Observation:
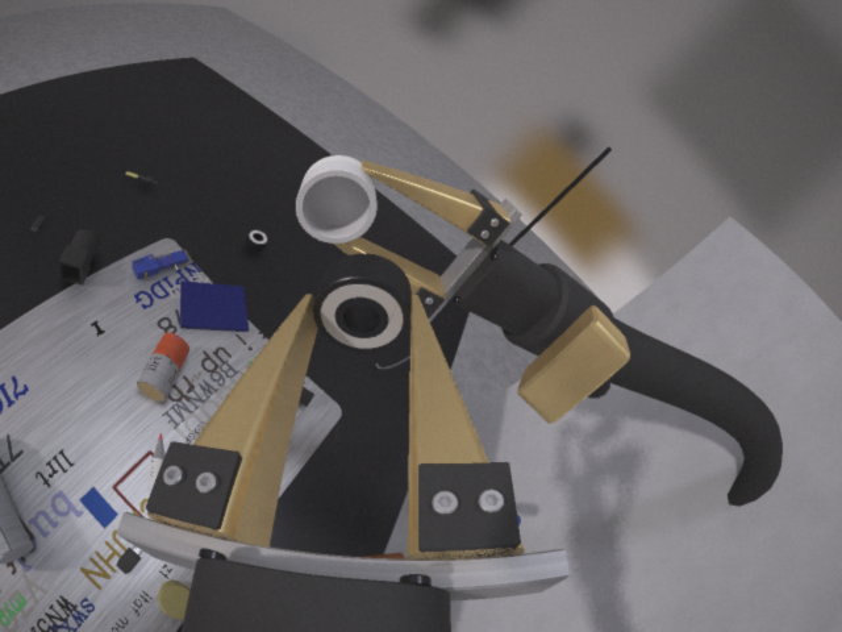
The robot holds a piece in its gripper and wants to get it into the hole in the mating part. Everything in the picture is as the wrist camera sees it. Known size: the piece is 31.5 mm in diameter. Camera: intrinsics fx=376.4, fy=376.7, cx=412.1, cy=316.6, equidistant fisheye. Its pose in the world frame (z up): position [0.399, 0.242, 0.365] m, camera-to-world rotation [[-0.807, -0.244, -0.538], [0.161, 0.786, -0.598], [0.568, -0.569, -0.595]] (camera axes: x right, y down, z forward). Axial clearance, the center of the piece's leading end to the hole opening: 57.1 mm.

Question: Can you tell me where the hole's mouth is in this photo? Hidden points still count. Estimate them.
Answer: x=336, y=208

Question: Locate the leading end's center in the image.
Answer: x=366, y=292

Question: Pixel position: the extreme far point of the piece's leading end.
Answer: x=365, y=326

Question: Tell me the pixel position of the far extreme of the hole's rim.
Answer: x=336, y=238

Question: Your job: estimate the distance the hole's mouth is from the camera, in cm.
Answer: 17.7 cm

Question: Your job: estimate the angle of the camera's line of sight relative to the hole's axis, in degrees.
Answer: 23

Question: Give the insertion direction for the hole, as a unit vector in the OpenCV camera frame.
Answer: [-0.14, -0.64, 0.76]

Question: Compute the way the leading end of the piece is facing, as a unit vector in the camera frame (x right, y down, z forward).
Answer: [0.01, -0.64, 0.77]

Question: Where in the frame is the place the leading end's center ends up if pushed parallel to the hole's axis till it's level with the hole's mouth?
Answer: x=362, y=221

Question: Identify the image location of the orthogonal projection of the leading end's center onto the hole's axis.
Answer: x=330, y=276

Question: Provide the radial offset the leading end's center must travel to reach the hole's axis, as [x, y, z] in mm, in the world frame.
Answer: [14.0, -2.1, 0.4]

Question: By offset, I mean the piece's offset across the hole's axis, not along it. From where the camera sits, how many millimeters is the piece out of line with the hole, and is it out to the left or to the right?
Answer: 12 mm, to the right

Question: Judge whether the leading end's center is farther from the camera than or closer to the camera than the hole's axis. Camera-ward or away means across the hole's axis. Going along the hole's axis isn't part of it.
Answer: farther

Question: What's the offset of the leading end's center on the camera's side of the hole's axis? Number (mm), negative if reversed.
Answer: -7

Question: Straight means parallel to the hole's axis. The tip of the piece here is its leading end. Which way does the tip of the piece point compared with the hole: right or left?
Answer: Right

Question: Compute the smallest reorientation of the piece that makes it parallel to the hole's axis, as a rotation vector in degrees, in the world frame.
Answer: [4, -2, 7]

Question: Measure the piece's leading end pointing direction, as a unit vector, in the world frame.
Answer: [-0.27, -0.96, -0.09]
